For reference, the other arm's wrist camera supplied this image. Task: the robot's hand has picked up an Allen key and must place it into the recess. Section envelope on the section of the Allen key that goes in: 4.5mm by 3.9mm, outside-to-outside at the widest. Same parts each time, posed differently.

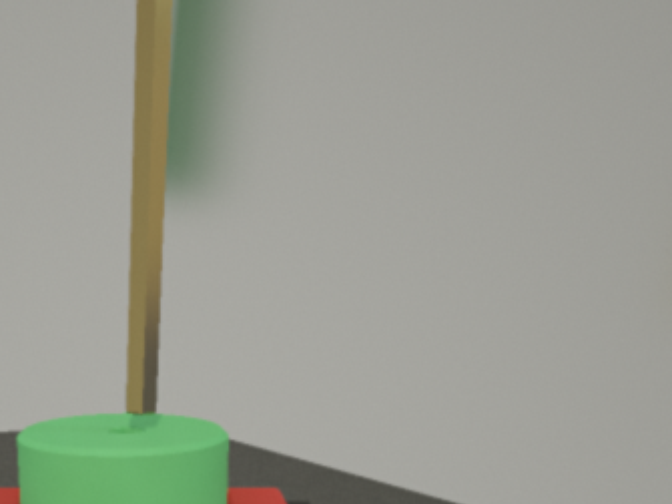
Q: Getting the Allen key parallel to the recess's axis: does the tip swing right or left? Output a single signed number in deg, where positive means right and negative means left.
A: 2
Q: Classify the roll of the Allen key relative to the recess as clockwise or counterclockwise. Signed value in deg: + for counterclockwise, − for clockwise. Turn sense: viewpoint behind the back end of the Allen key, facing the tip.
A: -2
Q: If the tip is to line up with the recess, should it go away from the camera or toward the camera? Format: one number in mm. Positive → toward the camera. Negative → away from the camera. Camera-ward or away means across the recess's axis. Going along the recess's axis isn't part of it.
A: -0.9
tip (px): x=140, y=412

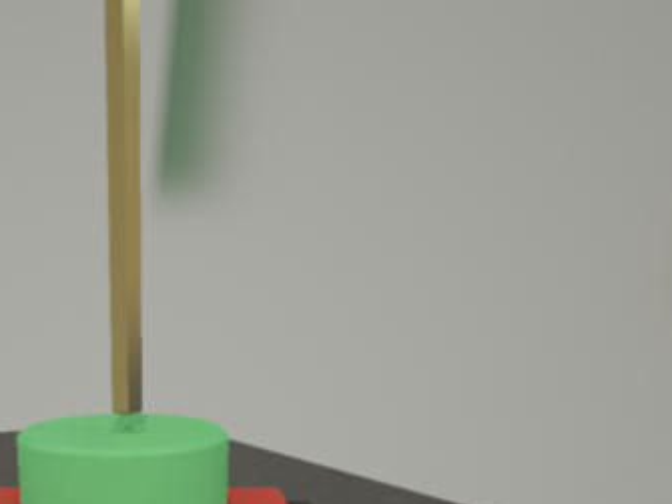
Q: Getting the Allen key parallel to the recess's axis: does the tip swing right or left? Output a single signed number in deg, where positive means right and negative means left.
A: 0
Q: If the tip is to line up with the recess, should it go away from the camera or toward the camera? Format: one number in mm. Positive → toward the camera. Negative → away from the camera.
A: 0.0
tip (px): x=126, y=412

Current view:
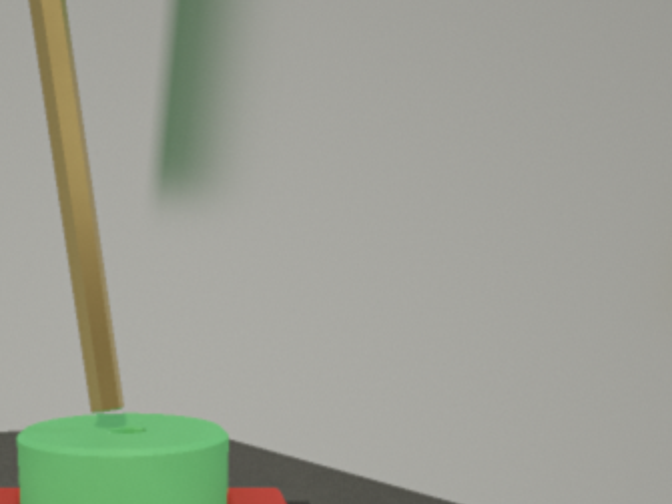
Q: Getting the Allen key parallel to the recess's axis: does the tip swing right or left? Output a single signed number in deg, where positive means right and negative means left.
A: -7
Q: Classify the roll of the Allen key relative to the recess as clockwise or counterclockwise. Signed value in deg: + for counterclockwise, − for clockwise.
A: -20
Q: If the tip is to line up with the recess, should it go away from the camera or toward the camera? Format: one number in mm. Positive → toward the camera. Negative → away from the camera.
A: -1.1
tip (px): x=107, y=410

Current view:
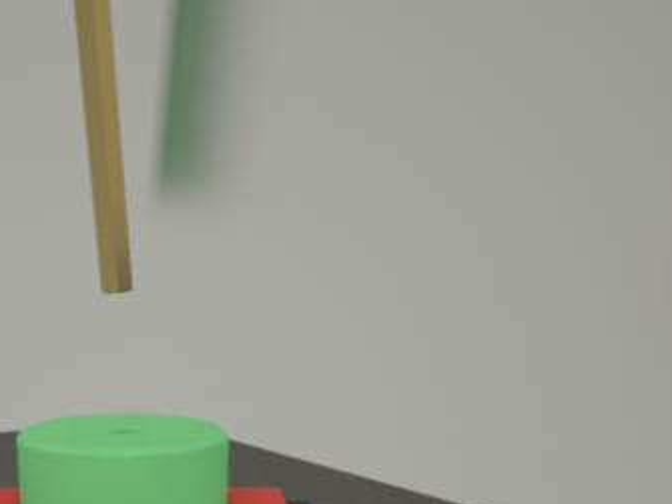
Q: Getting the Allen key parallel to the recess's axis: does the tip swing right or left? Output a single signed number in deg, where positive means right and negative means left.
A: -4
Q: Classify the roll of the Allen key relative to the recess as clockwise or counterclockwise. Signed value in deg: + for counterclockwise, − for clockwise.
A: 0
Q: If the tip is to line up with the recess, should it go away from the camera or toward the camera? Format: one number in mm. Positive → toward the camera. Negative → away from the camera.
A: 0.4
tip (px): x=116, y=291
